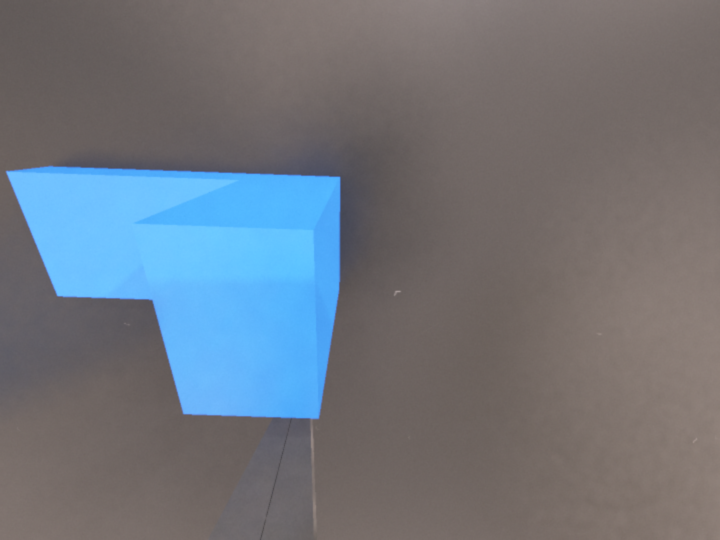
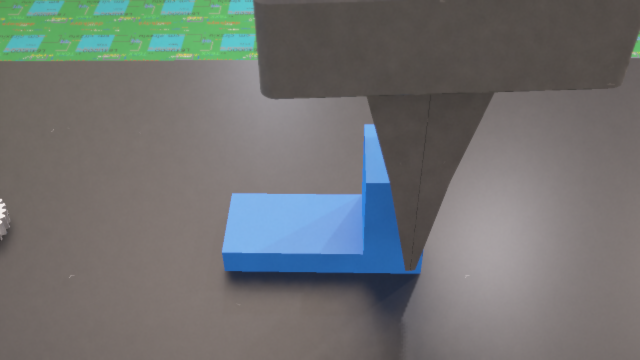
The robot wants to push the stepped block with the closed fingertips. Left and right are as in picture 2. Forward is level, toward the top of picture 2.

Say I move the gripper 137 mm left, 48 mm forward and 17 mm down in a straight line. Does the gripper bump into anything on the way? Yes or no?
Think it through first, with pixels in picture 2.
Path of the gripper's tip: (408, 265) to (159, 223)
Height above the table: 34 mm to 16 mm
Nothing is in the way.
Answer: No
